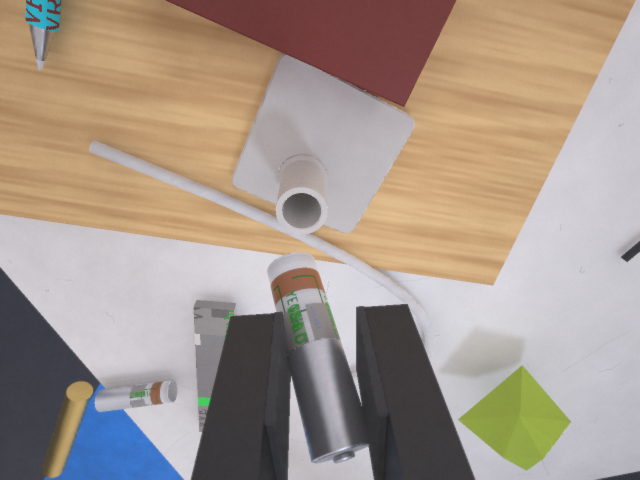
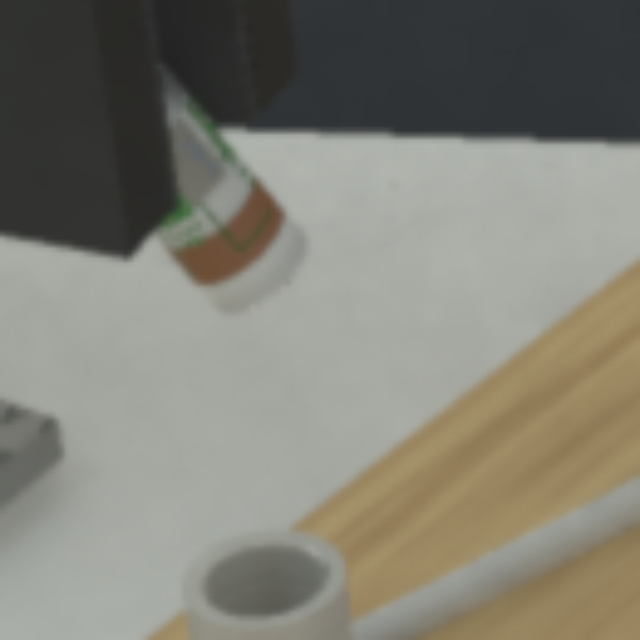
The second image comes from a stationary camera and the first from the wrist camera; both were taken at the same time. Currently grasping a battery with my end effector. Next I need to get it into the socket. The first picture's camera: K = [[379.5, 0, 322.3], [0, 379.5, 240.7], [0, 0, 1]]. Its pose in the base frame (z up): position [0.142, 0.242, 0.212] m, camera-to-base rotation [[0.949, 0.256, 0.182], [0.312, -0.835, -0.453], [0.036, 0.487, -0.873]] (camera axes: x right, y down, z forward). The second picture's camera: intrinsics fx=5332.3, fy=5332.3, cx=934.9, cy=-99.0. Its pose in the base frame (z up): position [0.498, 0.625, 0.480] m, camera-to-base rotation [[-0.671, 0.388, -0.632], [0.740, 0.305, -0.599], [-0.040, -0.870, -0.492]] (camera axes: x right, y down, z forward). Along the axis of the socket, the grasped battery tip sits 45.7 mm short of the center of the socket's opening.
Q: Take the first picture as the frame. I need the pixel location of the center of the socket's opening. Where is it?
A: (301, 211)
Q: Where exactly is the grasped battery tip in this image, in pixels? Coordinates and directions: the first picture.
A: (290, 265)
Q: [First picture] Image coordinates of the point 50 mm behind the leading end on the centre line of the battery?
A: (343, 453)
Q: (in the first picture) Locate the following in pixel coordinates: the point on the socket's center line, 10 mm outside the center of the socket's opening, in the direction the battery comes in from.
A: (301, 222)
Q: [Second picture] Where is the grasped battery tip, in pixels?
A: (262, 274)
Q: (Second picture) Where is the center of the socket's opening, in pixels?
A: (264, 578)
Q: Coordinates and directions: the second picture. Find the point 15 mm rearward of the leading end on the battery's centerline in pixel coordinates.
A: (191, 190)
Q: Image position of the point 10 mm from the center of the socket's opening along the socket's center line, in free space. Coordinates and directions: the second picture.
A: (255, 514)
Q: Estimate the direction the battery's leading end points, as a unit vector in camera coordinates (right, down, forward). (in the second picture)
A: [0.52, 0.72, 0.46]
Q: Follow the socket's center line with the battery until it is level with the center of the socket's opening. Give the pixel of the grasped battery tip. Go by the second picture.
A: (299, 573)
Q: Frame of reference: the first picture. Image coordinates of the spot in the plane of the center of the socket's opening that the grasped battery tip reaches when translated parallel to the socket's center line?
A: (295, 203)
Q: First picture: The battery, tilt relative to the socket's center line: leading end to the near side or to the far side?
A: near side
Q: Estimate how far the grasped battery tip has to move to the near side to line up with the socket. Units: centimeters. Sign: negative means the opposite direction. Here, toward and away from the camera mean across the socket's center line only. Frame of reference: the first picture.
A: -0.36
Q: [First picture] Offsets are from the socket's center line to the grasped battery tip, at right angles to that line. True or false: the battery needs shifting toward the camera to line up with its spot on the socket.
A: False
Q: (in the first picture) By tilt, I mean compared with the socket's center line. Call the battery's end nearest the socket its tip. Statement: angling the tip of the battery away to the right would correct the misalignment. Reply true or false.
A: true
